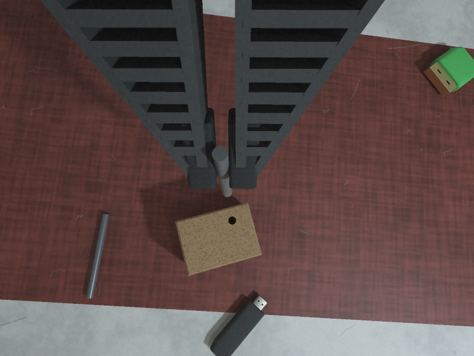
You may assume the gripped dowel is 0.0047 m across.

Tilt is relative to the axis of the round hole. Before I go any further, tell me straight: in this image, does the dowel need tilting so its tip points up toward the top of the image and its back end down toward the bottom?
Yes
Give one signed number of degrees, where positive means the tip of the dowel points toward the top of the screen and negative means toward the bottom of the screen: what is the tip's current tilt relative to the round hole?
-6
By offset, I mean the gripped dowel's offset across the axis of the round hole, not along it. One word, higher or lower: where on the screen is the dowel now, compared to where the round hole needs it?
higher
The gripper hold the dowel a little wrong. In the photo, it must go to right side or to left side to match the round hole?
Right side
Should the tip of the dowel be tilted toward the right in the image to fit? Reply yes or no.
no
